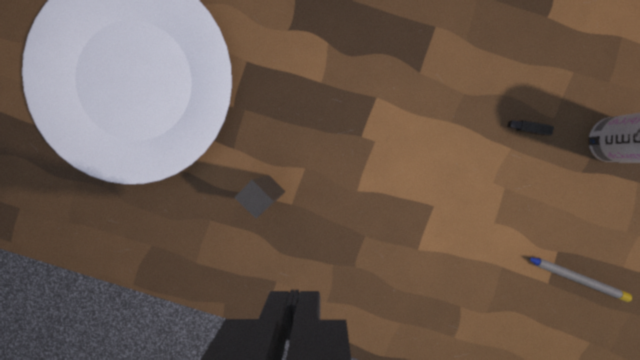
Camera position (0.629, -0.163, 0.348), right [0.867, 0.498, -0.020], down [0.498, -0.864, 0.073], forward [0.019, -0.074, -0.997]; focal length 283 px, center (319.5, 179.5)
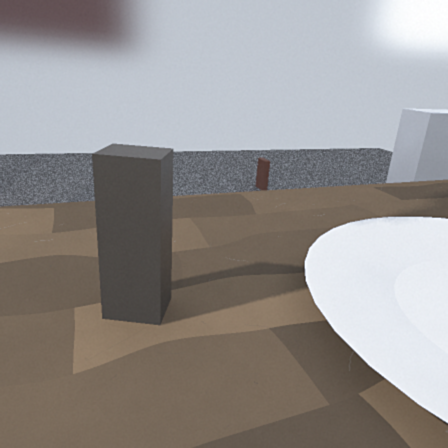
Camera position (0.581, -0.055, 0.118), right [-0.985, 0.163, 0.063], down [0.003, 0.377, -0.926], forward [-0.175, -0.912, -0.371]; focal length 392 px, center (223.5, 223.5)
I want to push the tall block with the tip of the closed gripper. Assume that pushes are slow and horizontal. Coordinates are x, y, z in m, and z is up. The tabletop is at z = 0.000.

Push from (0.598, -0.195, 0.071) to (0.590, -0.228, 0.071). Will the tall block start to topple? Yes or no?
Yes
